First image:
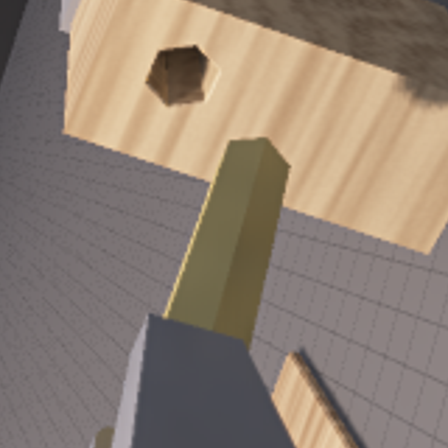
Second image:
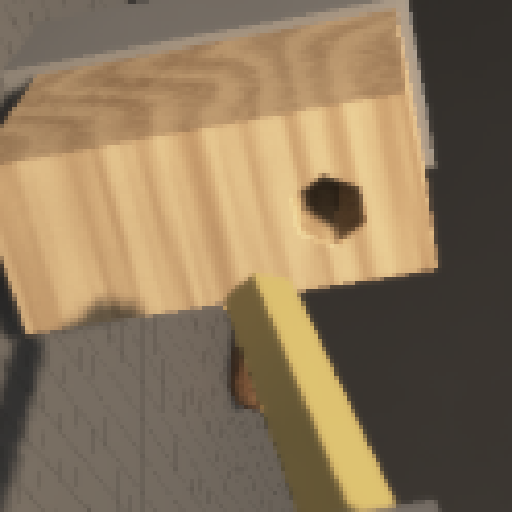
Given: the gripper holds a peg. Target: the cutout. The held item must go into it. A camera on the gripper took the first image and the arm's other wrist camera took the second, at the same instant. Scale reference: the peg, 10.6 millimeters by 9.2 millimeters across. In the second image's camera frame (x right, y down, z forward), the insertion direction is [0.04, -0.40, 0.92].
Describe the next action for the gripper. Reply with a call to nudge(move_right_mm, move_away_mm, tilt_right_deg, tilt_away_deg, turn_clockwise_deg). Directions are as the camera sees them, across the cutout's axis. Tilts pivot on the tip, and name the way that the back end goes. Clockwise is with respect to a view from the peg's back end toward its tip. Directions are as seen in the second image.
nudge(8.3, -3.4, -14, 3, 2)
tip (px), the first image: (253, 167)
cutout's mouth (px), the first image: (182, 76)
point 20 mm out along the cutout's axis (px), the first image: (190, 139)
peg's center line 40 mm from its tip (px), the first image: (210, 313)
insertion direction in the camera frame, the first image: [0.04, -0.40, 0.92]
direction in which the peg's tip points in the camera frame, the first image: [0.26, -0.28, 0.92]
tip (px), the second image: (261, 305)
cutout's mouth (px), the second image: (329, 211)
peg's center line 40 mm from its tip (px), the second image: (332, 479)
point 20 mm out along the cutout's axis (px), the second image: (326, 274)
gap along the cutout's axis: 0.024 m
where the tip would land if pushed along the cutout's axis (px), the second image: (272, 226)
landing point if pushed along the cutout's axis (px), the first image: (237, 89)
